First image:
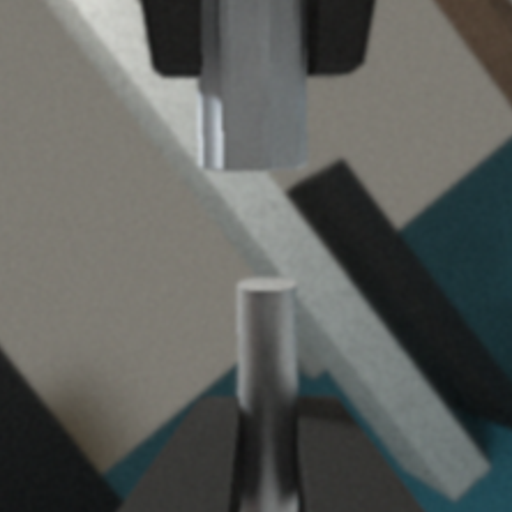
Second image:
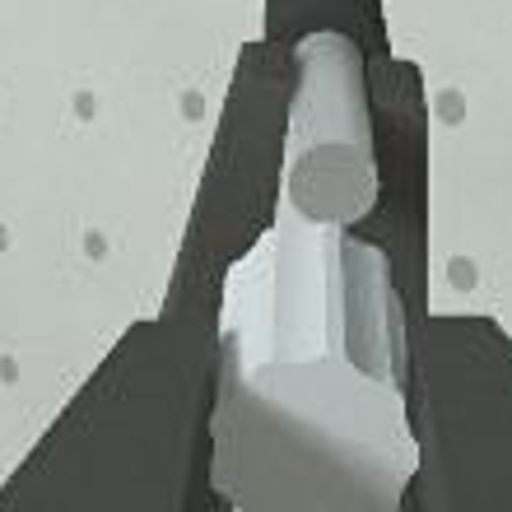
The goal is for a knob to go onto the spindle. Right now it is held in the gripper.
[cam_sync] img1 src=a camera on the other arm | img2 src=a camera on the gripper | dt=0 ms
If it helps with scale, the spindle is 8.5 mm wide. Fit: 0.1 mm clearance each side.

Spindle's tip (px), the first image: (266, 284)
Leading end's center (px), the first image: (252, 167)
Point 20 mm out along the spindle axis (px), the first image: (264, 144)
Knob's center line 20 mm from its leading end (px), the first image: (250, 15)
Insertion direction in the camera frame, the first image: [0.01, 0.99, 0.14]
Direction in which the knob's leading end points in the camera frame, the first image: [0.02, 0.99, 0.14]
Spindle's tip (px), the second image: (333, 185)
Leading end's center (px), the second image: (311, 302)
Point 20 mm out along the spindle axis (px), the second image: (338, 277)
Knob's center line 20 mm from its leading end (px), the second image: (312, 428)
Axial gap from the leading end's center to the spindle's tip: 17 mm
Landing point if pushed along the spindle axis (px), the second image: (309, 220)
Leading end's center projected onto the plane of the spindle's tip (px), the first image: (254, 290)

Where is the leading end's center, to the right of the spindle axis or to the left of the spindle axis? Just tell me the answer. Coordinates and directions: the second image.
Left

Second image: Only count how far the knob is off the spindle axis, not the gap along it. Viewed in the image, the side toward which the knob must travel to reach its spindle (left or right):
Right

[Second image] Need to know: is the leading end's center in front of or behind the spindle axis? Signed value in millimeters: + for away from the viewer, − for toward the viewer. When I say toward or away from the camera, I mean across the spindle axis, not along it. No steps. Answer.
3

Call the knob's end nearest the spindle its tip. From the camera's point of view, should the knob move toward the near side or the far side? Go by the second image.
Toward the near side.

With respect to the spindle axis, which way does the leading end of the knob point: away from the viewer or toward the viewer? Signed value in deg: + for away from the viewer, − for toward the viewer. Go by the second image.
0.1

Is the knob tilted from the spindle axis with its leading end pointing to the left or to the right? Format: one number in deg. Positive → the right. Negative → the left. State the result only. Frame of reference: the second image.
0.2
